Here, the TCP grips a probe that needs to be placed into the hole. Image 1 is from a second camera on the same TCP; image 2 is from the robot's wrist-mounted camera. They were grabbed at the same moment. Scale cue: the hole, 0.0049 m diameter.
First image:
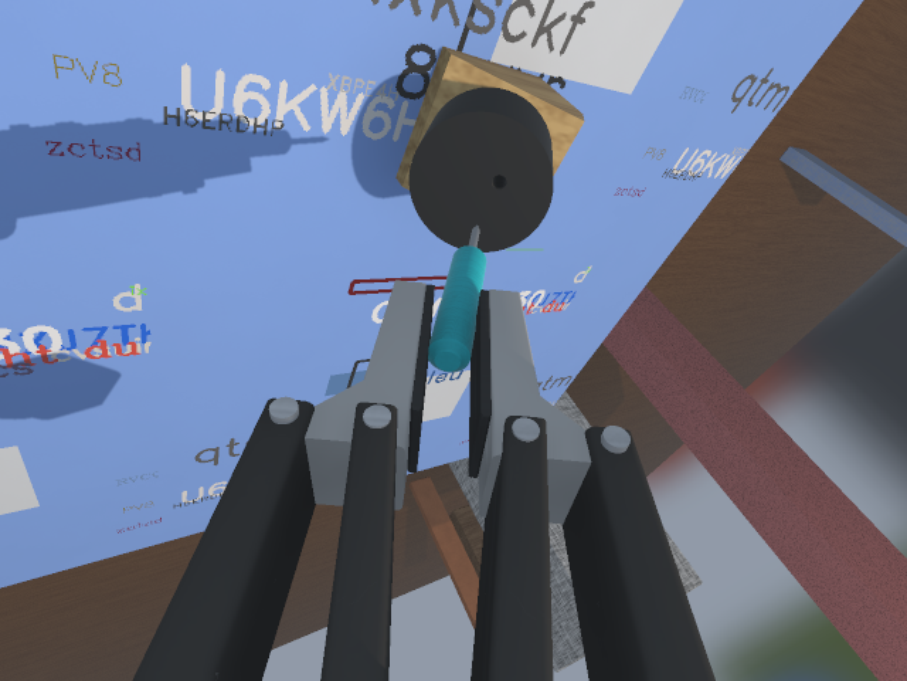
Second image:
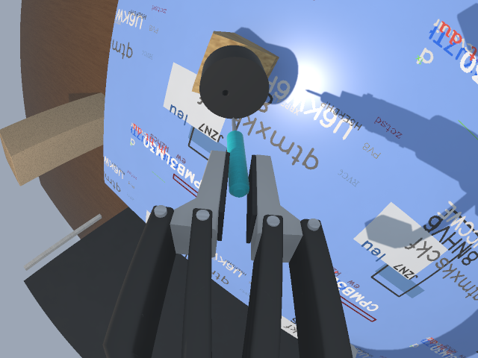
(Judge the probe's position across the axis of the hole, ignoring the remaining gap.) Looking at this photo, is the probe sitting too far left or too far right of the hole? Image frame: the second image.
It's sitting too far right.
